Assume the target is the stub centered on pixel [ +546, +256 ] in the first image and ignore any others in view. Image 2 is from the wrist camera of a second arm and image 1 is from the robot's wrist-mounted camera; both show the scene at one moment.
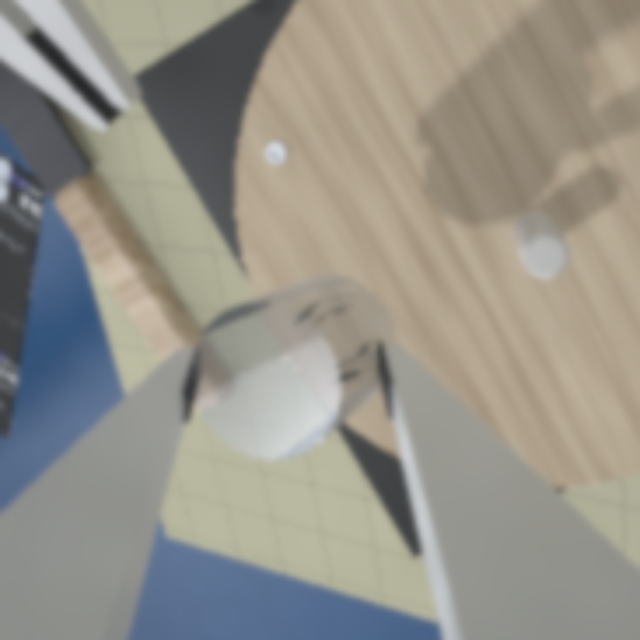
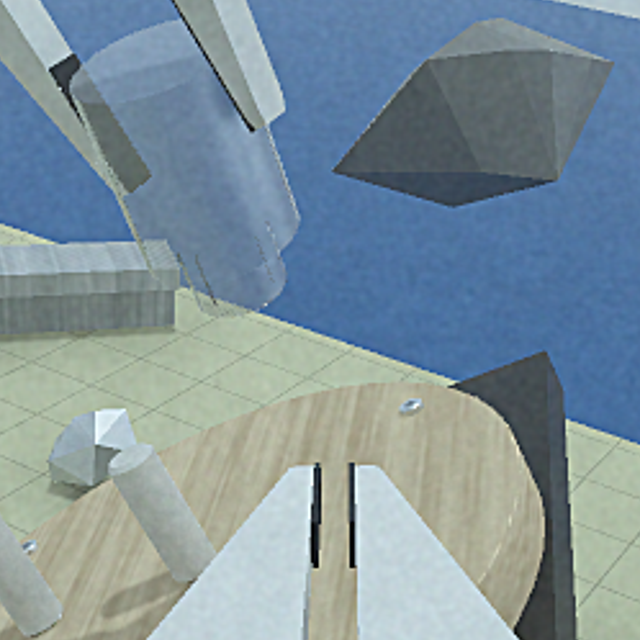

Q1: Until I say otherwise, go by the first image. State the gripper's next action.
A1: Tilt the held attachment's rear end 14.6° to the right and 4.4° toward the bottom of the picture, pivoting on its leading end. Shift the held attachment 33.1 mm to the right and 8.9 mm toward the top of the picture. Then guide it straight on.
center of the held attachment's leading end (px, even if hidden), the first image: (347, 332)
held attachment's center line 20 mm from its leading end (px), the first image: (302, 359)
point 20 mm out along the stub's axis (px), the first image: (560, 284)
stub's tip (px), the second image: (127, 455)
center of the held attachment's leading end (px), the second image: (242, 290)
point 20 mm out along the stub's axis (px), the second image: (61, 348)
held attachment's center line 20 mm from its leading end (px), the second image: (192, 162)
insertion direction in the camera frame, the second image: [0.43, 0.79, 0.44]
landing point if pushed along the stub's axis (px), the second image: (307, 411)
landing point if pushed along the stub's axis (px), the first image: (355, 300)
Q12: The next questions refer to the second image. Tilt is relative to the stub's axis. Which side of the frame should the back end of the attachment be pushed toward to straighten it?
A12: Left
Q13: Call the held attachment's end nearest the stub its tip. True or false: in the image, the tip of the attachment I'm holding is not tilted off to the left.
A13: False
